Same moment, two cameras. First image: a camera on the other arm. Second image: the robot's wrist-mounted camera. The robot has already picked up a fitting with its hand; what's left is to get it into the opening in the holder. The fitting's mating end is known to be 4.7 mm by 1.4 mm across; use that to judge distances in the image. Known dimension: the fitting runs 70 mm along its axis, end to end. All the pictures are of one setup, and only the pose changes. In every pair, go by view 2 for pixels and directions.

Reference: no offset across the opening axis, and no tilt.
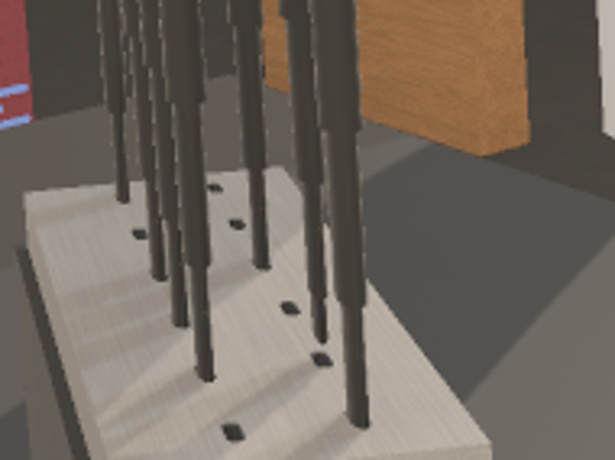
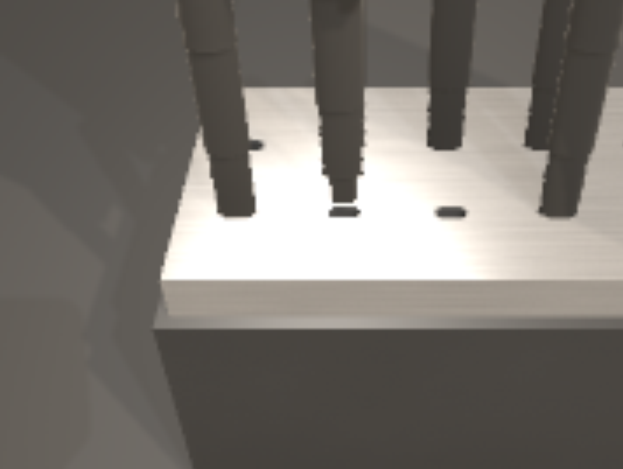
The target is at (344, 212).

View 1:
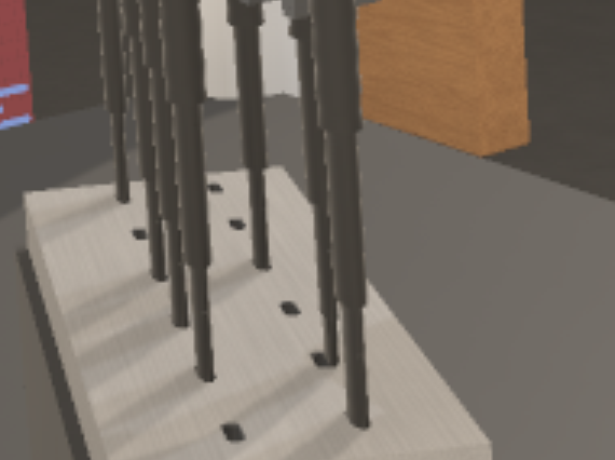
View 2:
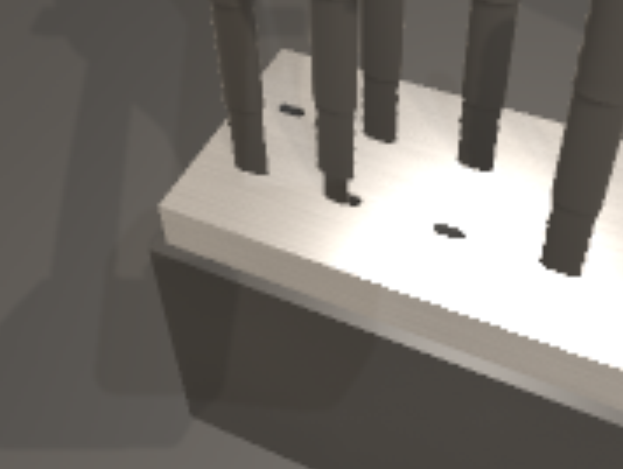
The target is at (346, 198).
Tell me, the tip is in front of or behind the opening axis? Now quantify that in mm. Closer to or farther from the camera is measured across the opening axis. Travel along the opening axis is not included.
0.4 mm in front
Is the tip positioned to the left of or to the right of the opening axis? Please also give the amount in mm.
1.9 mm left
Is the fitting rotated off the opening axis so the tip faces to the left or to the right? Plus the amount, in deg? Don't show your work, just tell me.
1 deg left
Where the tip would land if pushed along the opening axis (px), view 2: (335, 200)

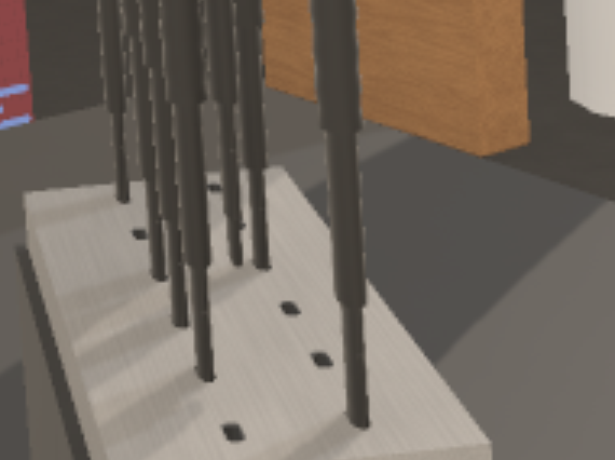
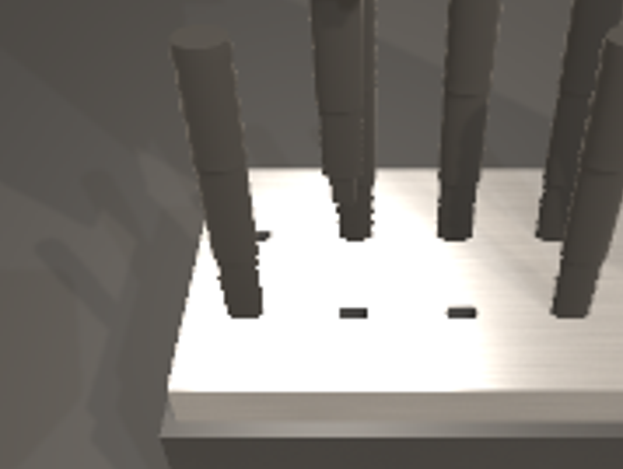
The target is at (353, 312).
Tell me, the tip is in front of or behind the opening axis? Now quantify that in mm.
11.7 mm behind
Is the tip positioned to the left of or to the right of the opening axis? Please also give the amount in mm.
1.0 mm left
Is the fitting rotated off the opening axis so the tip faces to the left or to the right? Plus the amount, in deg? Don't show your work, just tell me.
0 deg
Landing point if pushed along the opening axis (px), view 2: (346, 257)
